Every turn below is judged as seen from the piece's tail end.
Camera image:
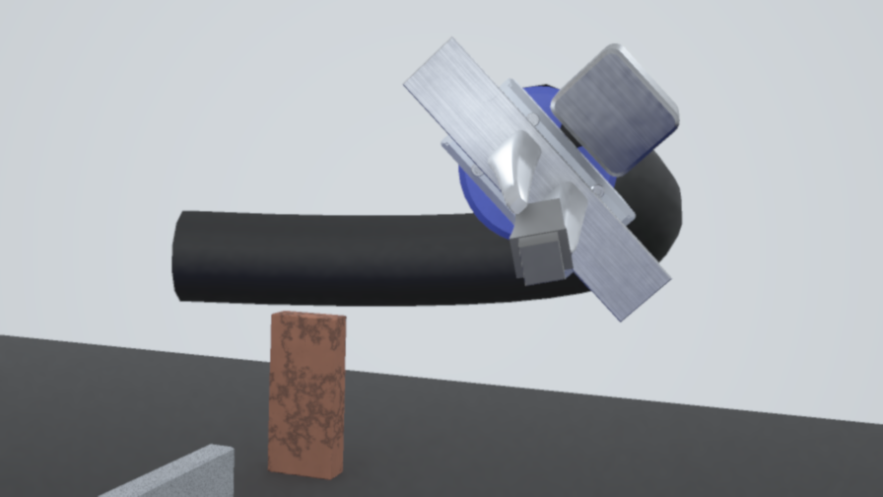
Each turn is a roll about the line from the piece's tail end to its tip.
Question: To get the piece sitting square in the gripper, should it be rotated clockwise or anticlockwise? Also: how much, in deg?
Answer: Clockwise, 32°

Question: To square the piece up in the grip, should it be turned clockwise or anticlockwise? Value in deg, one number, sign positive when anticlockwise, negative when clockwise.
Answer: -32
